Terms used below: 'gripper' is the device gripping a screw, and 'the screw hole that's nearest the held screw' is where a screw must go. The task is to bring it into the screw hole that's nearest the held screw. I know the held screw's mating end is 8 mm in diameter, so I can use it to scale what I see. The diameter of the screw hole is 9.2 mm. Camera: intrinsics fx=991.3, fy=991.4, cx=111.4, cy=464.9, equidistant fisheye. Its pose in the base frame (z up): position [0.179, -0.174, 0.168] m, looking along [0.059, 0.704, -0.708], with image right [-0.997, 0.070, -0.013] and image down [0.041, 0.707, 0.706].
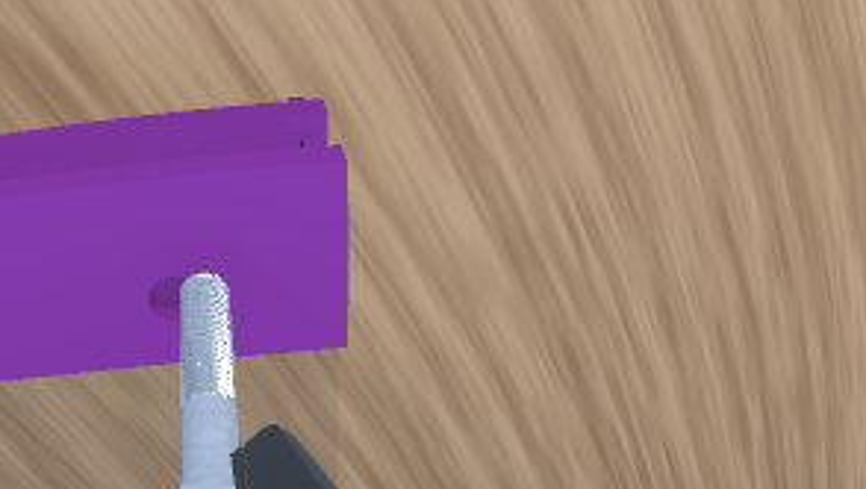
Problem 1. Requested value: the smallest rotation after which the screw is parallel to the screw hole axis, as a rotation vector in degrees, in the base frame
[2, -2, 0]
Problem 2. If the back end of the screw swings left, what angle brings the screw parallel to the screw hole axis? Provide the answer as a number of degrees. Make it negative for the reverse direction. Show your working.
Leading end at [204, 291]
30 mm back along its center line: [209, 421]
If it were straight, that would be at [216, 415]
The difference has a component of 7.5 px left
At about 7.19 px/mm, that's 7.5 / 7.19 = 1.0 mm
Its back end leans asin(1.0 / 30) = 2° that way, so its leading end points right
Final answer: -2
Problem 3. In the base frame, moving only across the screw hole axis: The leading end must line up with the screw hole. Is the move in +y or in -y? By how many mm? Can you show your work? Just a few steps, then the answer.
Move right ≈ -4.7 mm, along [-1.00, -0.05, 0.00]
Move away from the camera ≈ 3.2 mm, along [-0.05, 1.00, 0.00]
y: -4.7 × -0.05 + 3.2 × 1.0 = 3.4 mm
Final answer: +y, 3.4 mm
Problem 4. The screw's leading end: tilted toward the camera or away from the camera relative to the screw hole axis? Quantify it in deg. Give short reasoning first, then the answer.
Leading end at [204, 291]
30 mm back along its center line: [209, 421]
If it were straight, that would be at [216, 415]
The difference has a component of 6.2 px away from the camera
At about 5.32 px/mm, that's 6.2 / 5.32 = 1.2 mm
Its back end leans asin(1.2 / 30) = 2° that way, so its leading end points toward the camera
Final answer: toward, 2°
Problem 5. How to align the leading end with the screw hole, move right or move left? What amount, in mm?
left, 4.7 mm
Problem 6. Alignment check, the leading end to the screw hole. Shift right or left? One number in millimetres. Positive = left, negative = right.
4.7
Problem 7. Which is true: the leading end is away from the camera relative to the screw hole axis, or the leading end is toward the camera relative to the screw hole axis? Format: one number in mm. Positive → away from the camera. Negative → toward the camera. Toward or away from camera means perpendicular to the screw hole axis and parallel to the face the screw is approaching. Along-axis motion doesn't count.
-3.2
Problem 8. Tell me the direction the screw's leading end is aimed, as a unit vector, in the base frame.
[-0.03, -0.04, -1.00]
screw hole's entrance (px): [176, 299]
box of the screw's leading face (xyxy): [180, 272, 228, 309]
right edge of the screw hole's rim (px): [203, 296]
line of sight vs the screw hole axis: 35°
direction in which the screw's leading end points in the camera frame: [0.04, -0.73, 0.68]
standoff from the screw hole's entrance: 2.9 mm
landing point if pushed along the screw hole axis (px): [203, 280]
